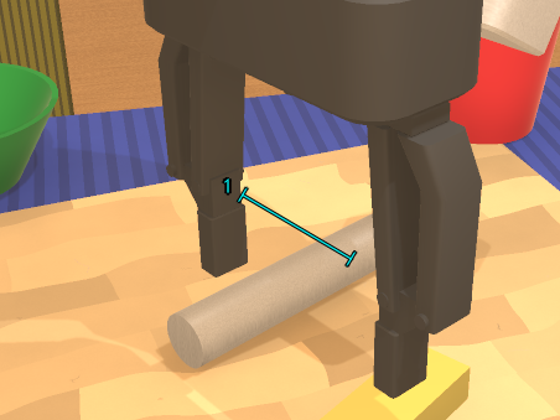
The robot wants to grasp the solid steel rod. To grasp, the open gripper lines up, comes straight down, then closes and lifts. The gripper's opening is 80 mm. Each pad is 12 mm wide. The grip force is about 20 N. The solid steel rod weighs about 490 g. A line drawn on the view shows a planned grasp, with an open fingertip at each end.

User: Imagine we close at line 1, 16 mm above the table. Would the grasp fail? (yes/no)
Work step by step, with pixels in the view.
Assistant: Open fingertips: (242, 194) and (351, 258)
Way in: a finger hits the solid steel rod at (341, 253).
Answer: yes
